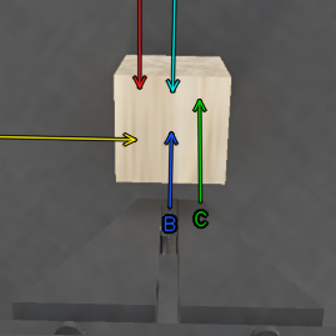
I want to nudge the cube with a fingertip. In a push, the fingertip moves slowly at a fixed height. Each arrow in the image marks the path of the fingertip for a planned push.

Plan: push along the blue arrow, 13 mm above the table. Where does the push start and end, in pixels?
From (169, 207) to (171, 133)

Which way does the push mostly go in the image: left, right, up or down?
up

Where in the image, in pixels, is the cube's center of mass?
(171, 114)

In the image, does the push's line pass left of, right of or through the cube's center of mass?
Through it

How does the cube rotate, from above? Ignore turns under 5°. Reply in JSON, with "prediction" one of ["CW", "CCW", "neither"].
{"prediction": "neither"}
